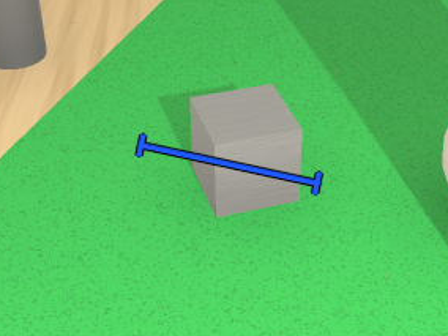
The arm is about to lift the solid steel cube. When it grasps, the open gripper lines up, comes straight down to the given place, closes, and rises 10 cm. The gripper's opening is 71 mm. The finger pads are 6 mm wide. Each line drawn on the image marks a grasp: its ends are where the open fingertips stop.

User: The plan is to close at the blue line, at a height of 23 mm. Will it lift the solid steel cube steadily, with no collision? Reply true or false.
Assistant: false
